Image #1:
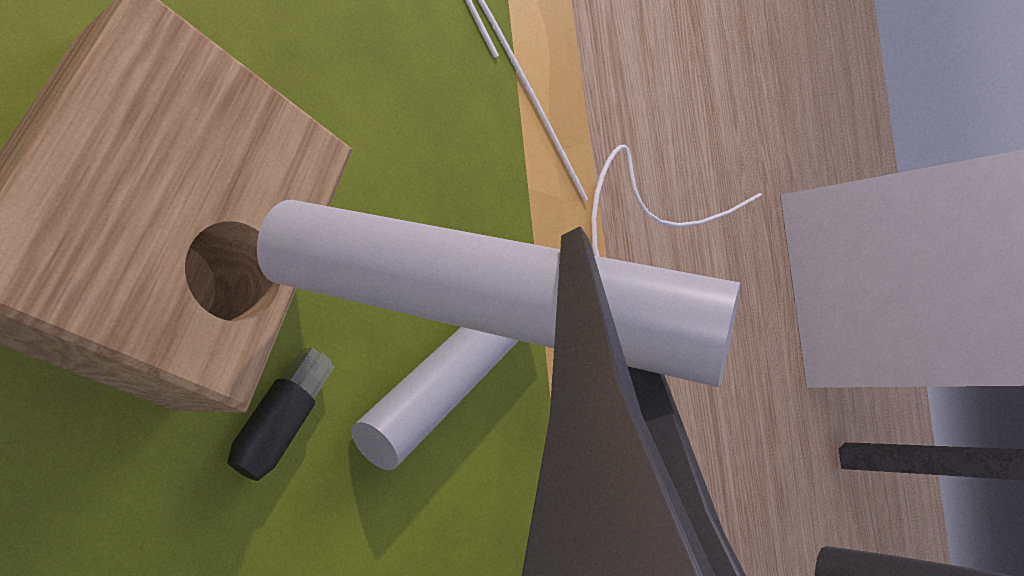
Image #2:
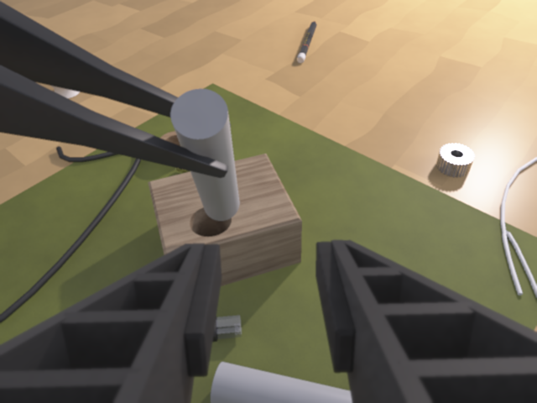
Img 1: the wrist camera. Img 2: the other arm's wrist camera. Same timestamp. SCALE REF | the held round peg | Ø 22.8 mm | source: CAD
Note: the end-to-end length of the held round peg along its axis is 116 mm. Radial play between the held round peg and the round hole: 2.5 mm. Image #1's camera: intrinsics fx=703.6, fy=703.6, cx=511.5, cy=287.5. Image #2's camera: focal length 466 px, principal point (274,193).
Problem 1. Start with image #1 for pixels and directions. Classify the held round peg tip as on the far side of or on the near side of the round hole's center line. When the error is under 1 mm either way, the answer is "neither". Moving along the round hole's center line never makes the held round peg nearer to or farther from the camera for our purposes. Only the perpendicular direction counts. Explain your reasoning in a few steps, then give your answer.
Image #1: leading end at (286,241), round hole at (235,271)
Image #2: leading end at (221,203), round hole at (210,220)
Let g be the gap along the axis, d the offset away from image #1's camera, and s the offset downward in image #1
s ≈ -4.3 mm
In image #1 it looks 14.3 mm out along the axis: 0.48 g + 0.88 d + 0.02 s = 14.3
In image #2 it looks 9.5 mm out along the axis: 0.69 g - 0.49 d - 0.54 s = 9.5
Solving: g = 15.9 mm, d = 7.7 mm
Answer: far side

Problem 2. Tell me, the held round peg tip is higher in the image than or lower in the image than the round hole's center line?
higher

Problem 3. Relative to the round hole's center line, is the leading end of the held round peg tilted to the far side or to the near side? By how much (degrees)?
16° to the near side

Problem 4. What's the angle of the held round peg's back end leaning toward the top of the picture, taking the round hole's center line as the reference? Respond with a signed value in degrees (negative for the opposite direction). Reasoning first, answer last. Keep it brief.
Leading end at (286,241)
50 mm back along its center line: (453,277)
If it were straight, that would be at (409,209)
The difference has a component of 78.1 px toward the bottom of the picture
At about 4.3 px/mm, that's 78.1 / 4.3 = 18.2 mm
Its back end leans asin(18.2 / 50) = 21° that way, so its leading end points toward the top of the picture
Answer: -21
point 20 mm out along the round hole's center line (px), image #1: (274,262)
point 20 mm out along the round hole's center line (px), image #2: (206,199)
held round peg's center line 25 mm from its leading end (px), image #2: (218,190)
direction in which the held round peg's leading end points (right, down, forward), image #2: [-0.03, 0.33, 0.94]
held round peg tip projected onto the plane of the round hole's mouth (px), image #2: (224,220)
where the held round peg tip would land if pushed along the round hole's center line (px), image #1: (255,250)
